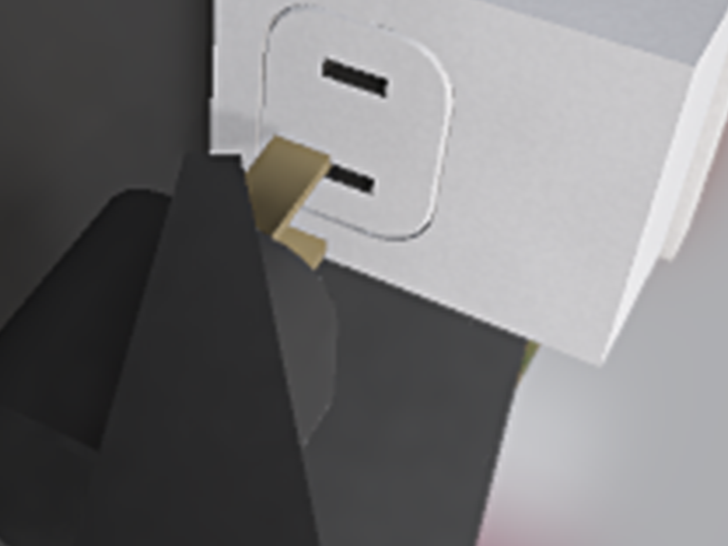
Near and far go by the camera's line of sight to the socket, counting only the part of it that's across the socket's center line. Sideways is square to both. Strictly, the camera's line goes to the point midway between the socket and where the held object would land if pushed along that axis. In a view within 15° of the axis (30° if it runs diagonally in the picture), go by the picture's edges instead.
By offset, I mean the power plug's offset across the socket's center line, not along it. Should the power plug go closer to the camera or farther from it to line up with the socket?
Closer

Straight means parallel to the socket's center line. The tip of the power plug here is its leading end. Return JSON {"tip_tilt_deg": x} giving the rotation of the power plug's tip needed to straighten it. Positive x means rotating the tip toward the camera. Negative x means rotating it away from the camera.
{"tip_tilt_deg": -7}

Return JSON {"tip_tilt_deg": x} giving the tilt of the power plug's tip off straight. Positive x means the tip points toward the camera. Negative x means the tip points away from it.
{"tip_tilt_deg": 7}
